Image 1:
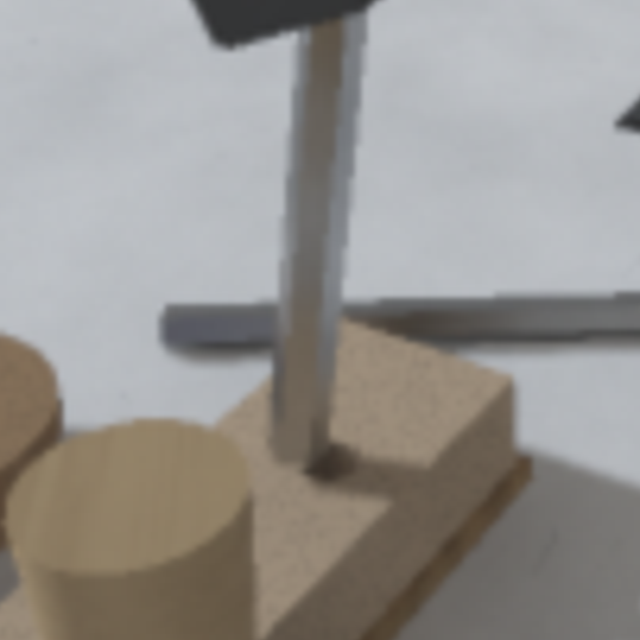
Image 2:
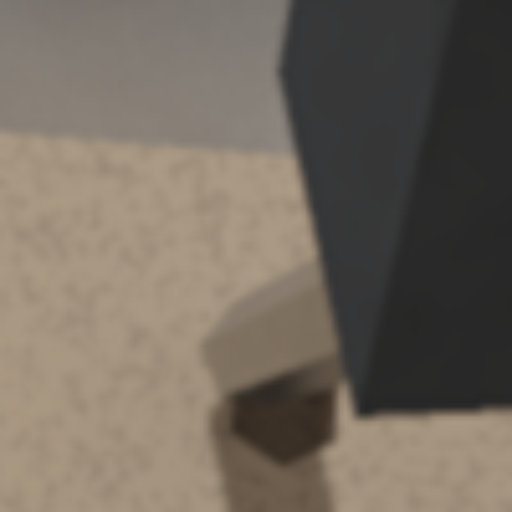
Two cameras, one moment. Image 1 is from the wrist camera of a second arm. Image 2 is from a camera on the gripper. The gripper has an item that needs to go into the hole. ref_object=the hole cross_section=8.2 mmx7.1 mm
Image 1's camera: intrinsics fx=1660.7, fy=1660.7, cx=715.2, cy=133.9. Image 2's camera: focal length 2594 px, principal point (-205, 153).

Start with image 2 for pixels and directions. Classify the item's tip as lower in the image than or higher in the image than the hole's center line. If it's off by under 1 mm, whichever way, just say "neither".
higher
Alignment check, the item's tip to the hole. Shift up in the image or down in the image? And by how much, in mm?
down, 3.2 mm
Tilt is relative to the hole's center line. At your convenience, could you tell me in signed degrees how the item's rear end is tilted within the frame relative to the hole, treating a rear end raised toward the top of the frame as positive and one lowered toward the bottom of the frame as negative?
-8°
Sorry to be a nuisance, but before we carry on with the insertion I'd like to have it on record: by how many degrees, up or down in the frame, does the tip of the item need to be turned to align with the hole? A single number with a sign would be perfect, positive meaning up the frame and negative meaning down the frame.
-8°
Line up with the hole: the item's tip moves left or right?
right
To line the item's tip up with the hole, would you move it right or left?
right
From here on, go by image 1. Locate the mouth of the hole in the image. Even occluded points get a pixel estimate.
(331, 461)
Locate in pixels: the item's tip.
(297, 452)
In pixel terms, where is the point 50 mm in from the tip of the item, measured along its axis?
(326, 95)
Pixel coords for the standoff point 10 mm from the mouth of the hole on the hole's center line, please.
(325, 397)
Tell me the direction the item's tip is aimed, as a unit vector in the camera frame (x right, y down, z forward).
[-0.18, 0.87, 0.46]
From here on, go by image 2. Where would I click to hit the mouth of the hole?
(285, 408)
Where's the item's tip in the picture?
(251, 354)
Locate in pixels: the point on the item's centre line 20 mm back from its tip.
(321, 323)
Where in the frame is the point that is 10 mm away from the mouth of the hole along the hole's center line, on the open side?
(308, 376)
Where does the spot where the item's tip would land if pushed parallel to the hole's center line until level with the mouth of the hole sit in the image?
(247, 361)
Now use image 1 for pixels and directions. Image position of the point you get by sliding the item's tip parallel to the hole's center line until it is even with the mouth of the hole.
(298, 466)
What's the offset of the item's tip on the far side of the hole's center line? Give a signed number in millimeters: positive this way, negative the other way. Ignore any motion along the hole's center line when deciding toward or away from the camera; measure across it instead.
-0.1
